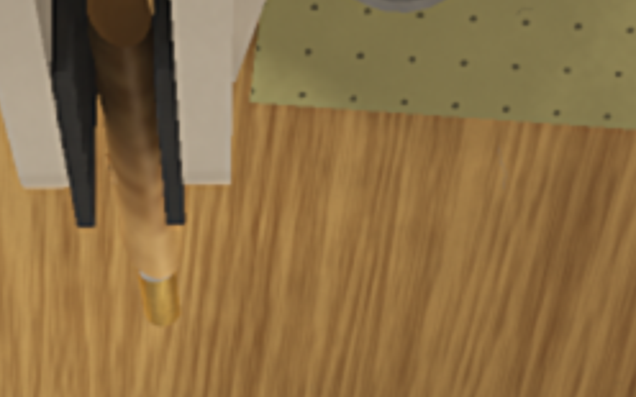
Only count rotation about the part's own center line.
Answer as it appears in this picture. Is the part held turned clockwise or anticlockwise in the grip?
Anticlockwise
